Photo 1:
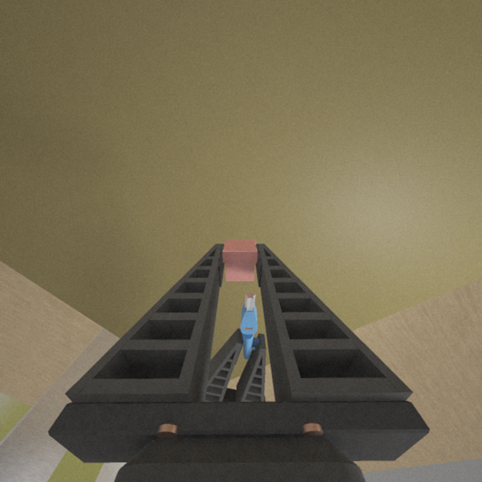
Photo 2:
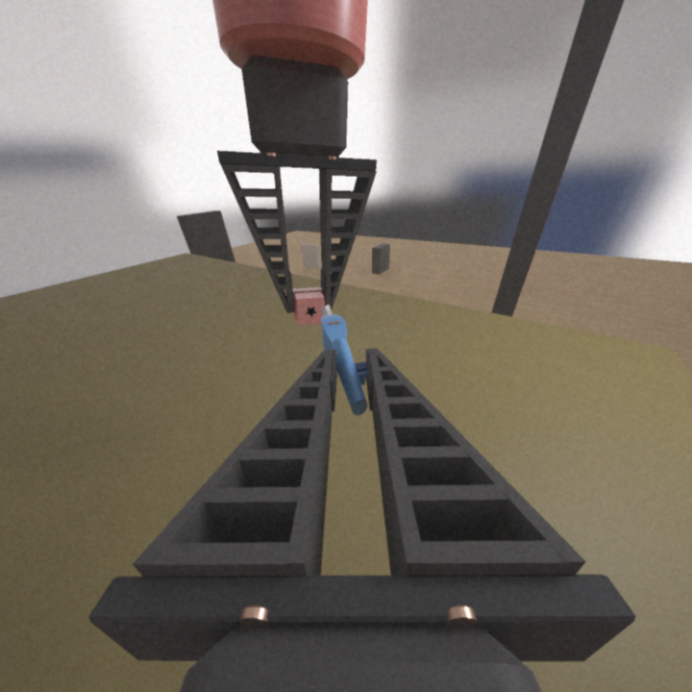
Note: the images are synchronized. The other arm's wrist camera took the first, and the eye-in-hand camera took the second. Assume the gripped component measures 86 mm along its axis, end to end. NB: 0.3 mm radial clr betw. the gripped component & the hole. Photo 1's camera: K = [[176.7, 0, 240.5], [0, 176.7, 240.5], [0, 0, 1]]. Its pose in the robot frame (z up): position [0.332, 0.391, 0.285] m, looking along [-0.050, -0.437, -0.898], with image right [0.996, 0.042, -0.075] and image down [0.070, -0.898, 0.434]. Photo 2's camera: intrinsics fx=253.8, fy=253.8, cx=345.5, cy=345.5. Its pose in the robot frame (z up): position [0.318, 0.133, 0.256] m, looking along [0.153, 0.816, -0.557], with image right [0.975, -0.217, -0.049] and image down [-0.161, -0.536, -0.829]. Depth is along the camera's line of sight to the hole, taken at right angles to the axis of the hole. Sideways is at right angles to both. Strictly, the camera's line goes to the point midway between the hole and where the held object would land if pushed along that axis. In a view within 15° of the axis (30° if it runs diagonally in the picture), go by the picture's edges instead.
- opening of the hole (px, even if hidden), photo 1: (240, 273)
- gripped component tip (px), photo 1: (250, 295)
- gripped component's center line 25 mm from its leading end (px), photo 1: (249, 316)
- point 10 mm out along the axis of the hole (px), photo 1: (240, 284)
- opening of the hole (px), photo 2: (311, 311)
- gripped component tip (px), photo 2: (325, 309)
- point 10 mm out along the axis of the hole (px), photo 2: (313, 316)
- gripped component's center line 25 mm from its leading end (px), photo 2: (332, 329)
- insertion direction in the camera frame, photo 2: [-0.26, -0.44, 0.86]
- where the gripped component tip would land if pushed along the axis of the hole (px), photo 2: (321, 302)
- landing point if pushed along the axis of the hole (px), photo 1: (250, 278)

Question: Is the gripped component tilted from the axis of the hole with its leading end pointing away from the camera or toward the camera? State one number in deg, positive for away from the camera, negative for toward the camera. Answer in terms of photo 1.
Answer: -12

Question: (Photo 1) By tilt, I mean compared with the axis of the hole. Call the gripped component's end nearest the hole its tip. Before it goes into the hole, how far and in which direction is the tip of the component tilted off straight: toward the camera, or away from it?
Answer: 12° toward the camera

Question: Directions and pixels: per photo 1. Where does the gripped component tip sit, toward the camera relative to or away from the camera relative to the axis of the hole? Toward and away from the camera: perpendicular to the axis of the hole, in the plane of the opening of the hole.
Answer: toward

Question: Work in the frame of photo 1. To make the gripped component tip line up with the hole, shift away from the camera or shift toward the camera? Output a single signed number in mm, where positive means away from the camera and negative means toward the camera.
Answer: 6

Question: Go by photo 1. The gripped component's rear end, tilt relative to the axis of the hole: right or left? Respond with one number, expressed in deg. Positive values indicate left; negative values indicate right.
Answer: 1

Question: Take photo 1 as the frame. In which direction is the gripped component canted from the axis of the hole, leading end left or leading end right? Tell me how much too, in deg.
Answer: 1° right

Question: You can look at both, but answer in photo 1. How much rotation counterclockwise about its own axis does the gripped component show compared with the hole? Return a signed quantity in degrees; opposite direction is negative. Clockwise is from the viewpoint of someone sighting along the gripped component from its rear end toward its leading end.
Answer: 2
